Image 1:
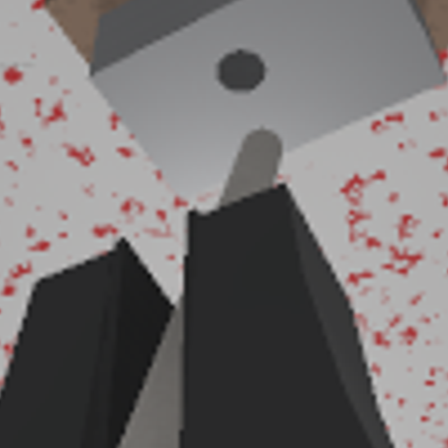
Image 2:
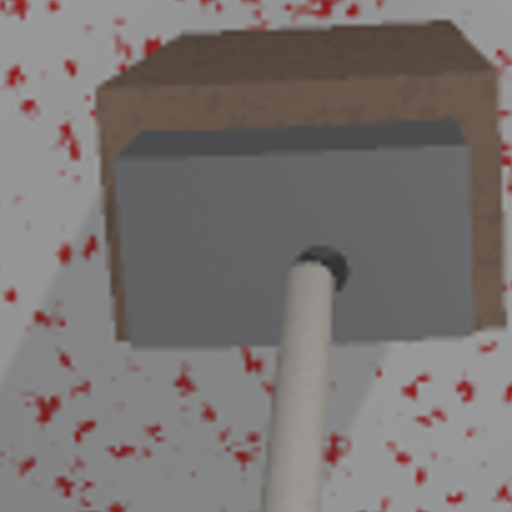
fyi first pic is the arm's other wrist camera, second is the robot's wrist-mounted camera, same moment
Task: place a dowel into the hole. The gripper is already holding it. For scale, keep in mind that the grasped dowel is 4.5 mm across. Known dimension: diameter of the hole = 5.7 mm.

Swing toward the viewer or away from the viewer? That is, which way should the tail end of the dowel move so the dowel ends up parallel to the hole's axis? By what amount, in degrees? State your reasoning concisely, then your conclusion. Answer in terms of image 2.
If it were straight, the dowel would be seen about 18° from end-on
It's seen about 38° from end-on
Its tail end leans 38 - 18 = 20° away from the viewer, so its tip points toward the viewer
Answer: toward, 20°

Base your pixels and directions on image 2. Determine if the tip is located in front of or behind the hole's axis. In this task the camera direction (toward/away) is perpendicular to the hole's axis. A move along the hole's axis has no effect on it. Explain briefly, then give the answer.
Image 2: tip at (309, 277), hole at (321, 271)
Image 1: tip at (262, 147), hole at (241, 71)
Let g be the gap along the axis, d the offset away from image 2's camera, and s the offset to the right in image 2
s ≈ -1.0 mm
In image 2 it looks 0.7 mm out along the axis: 0.3 g + 0.95 d + 0.01 s = 0.7
In image 1 it looks 8.4 mm out along the axis: 0.5 g - 0.83 d + 0.25 s = 8.4
Solving: g = 12.2 mm, d = -3.1 mm
Answer: in front
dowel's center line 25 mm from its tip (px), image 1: (236, 226)
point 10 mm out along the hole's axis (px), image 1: (243, 117)
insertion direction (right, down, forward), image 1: [0.02, -0.72, 0.69]
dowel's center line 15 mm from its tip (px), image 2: (300, 386)
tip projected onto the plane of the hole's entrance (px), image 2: (314, 242)
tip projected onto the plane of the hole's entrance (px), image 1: (258, 90)
